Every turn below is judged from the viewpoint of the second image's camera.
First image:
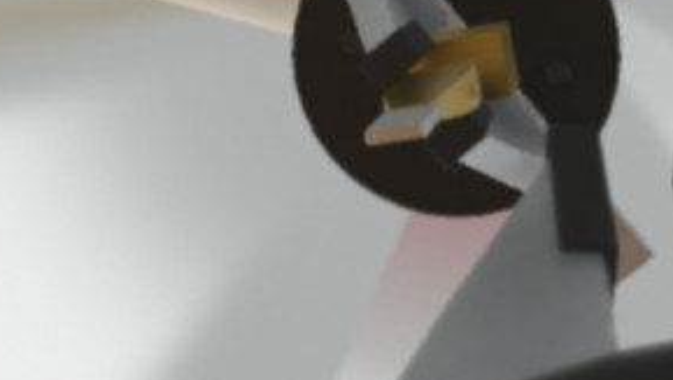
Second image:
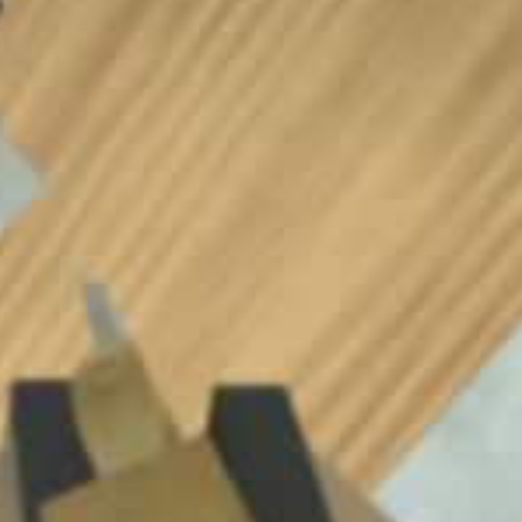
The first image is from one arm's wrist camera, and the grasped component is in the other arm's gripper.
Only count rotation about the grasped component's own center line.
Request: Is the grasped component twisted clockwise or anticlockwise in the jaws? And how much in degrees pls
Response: Anticlockwise, 29 degrees
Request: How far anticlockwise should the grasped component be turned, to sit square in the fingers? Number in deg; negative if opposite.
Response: -29
